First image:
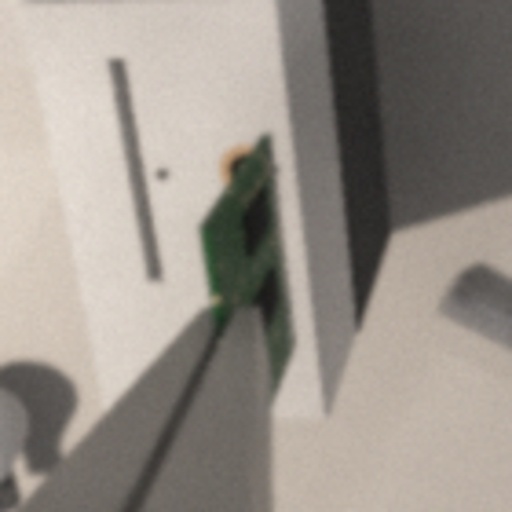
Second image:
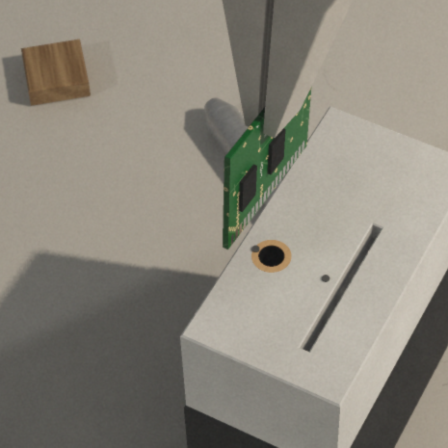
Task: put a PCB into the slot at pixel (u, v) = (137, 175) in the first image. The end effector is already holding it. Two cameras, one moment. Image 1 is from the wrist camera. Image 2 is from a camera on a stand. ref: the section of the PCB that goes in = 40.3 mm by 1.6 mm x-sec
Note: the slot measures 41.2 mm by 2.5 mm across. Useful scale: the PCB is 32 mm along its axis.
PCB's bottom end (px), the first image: (280, 243)
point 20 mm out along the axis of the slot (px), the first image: (86, 218)
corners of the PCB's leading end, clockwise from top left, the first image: (262, 134), (272, 134), (296, 342), (287, 342)
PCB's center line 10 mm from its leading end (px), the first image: (265, 274)
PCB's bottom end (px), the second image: (265, 195)
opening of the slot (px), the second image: (341, 285)
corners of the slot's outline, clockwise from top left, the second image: (372, 223), (381, 227), (309, 351), (299, 347)
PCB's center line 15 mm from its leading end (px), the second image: (268, 154)
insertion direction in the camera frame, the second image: [0.00, 0.60, 0.80]
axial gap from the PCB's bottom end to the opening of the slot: 9.0 mm
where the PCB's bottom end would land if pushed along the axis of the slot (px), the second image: (265, 217)
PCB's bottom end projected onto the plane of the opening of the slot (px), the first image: (292, 223)

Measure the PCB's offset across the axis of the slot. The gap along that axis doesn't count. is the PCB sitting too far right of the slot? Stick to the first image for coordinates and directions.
yes

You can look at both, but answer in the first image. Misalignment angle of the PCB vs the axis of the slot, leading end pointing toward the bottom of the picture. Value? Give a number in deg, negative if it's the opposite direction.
-5

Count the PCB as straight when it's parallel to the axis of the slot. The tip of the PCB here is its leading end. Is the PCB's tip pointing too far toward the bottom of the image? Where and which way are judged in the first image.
No

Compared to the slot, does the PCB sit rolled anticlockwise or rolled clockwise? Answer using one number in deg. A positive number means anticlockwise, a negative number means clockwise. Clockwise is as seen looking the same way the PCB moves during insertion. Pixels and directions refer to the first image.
-2

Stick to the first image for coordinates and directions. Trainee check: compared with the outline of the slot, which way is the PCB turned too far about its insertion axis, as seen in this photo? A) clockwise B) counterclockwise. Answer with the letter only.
A

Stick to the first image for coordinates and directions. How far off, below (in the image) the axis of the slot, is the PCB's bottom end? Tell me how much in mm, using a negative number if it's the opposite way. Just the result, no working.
9.2
